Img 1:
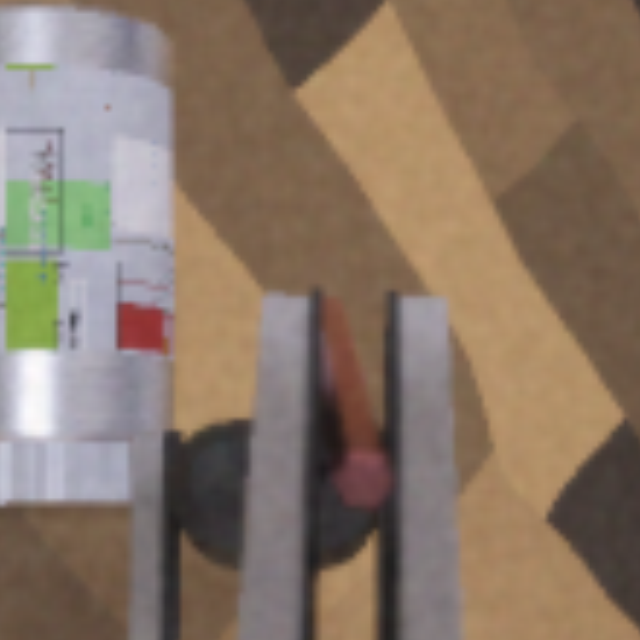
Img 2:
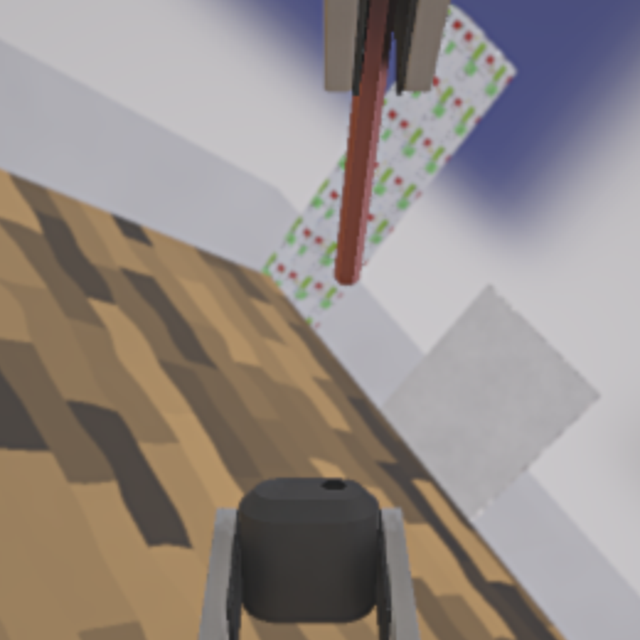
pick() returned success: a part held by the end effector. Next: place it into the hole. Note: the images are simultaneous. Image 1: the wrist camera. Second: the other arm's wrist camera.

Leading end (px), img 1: [325, 314]
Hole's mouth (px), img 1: [310, 469]
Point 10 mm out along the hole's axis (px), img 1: [308, 451]
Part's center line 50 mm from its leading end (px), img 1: [363, 480]
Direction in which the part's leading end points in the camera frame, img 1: [-0.07, -0.20, 0.98]
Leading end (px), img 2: [346, 279]
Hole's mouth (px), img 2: [334, 485]
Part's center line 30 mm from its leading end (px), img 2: [372, 63]
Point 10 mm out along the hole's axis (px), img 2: [334, 423]
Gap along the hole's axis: 29.1 mm
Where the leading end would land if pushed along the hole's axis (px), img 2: [342, 463]
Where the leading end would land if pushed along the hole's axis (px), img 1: [328, 385]
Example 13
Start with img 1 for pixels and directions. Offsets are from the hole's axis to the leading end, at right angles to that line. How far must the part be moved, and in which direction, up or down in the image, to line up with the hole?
8.5 mm down
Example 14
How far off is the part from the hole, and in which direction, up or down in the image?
8.5 mm up
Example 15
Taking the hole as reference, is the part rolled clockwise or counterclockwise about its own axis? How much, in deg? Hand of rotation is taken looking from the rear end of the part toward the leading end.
Can't tell exactly from this view: somewhere between 29 deg clockwise and 7 deg counterclockwise. I'd look again from closer, or from another side.
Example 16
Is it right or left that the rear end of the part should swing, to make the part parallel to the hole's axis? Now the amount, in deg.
Left, 3 deg
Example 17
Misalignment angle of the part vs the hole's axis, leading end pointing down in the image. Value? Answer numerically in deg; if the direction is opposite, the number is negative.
-26
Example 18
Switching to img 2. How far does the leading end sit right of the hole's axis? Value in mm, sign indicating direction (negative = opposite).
+1.3
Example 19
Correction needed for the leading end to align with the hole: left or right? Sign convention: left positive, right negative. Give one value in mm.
+1.3
